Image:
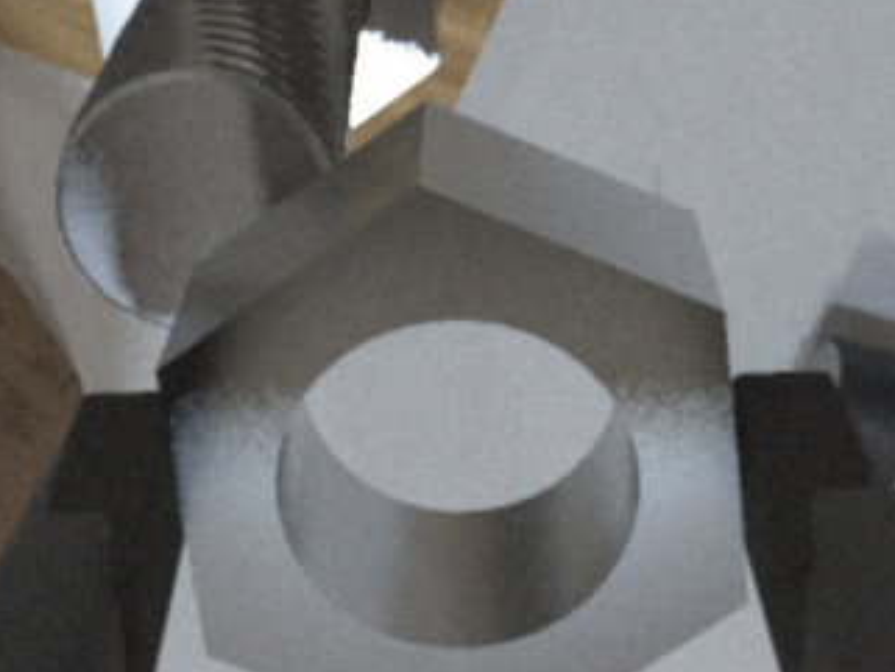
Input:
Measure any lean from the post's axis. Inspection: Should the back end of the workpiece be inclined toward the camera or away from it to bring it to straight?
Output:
The back end should be inclined 2° away from the camera.
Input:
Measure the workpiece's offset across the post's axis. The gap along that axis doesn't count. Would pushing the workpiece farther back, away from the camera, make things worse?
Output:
Yes
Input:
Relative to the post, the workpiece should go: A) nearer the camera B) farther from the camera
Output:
A
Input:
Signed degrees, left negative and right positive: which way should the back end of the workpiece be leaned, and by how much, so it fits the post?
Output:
+2°
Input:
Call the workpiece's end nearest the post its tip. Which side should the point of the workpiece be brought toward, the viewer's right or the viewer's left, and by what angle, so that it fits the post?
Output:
The viewer's left, 2°
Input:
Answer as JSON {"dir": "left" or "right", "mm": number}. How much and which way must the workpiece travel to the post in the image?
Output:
{"dir": "left", "mm": 18.8}
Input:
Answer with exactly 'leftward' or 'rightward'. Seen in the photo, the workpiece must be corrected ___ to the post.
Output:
leftward
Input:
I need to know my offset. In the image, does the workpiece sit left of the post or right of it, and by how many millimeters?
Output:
Right of it, 18.8 mm
